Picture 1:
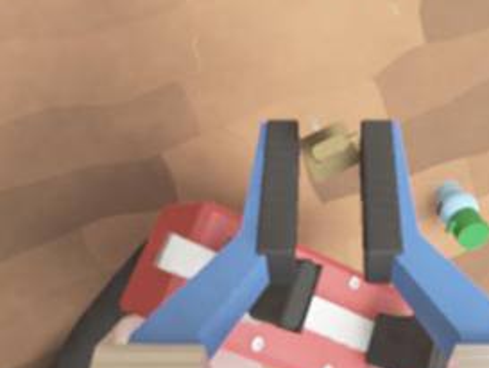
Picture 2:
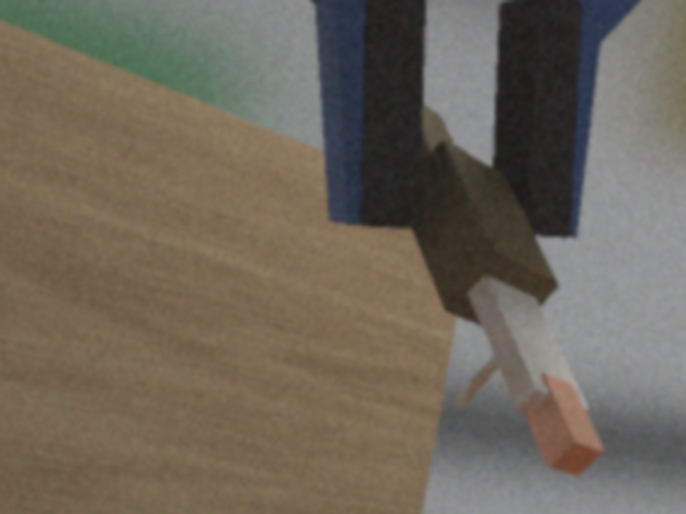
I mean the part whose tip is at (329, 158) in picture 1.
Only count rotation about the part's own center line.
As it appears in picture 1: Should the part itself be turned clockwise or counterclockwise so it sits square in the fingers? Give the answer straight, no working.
Clockwise
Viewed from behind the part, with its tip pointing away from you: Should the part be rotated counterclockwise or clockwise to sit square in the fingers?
Clockwise
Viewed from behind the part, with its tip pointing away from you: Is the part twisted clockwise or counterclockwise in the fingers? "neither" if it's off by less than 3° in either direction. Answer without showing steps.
Counterclockwise
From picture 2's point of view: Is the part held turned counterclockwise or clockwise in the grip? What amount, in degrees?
25° clockwise
